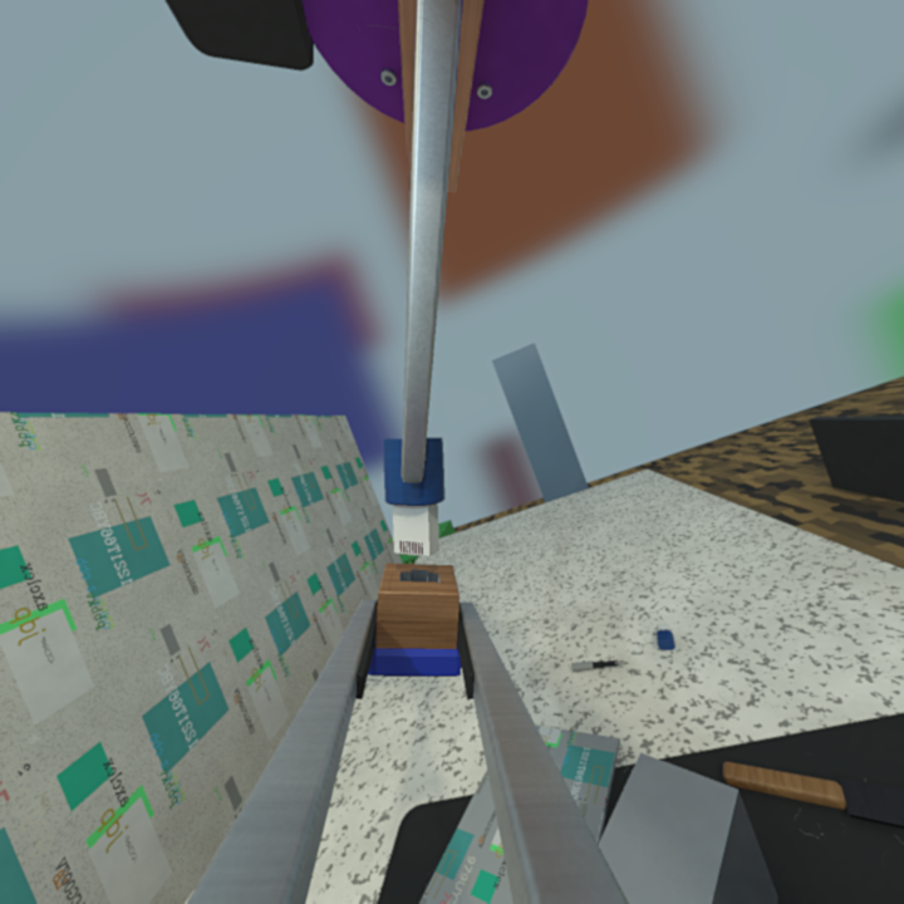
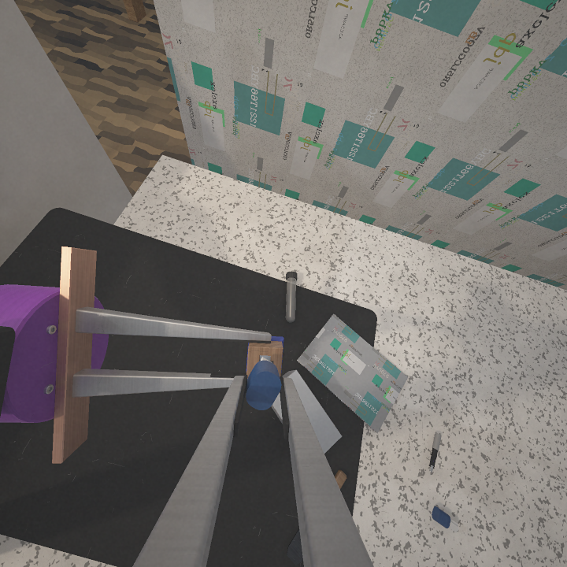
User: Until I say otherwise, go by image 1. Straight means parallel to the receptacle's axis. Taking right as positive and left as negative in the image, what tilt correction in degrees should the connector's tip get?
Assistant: -5°
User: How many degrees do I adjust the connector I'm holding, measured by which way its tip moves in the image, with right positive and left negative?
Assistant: -5°
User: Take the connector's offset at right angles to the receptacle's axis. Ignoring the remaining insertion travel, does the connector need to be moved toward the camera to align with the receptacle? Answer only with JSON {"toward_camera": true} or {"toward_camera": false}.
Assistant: {"toward_camera": false}
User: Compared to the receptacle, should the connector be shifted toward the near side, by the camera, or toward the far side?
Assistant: Toward the far side, 1.4 mm.
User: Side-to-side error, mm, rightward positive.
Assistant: -1.2 mm
